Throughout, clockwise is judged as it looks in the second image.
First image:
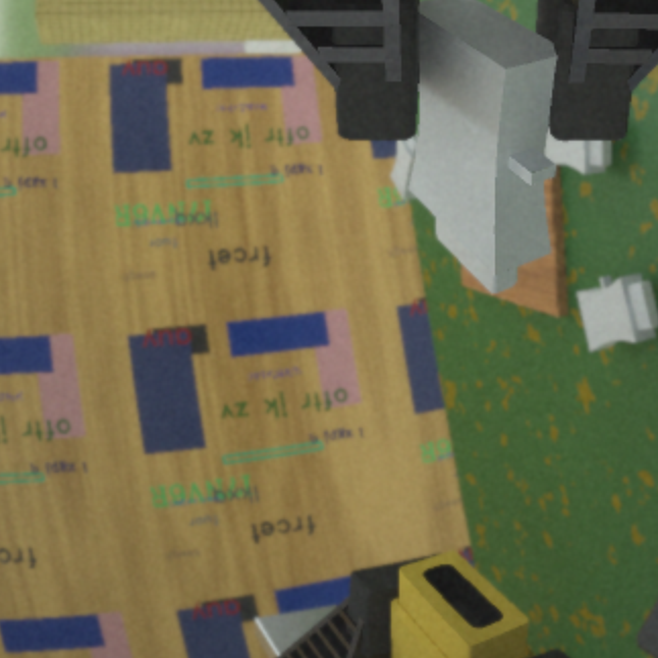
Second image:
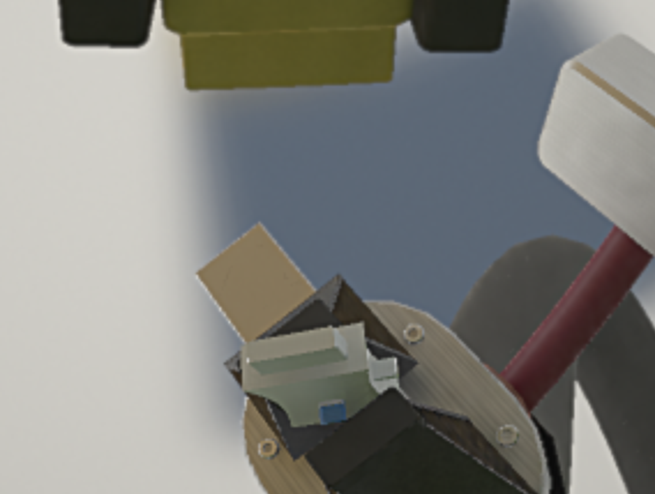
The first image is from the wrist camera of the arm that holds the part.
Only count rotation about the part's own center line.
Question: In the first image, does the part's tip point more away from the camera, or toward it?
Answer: Away
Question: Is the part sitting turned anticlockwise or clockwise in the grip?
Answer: Clockwise
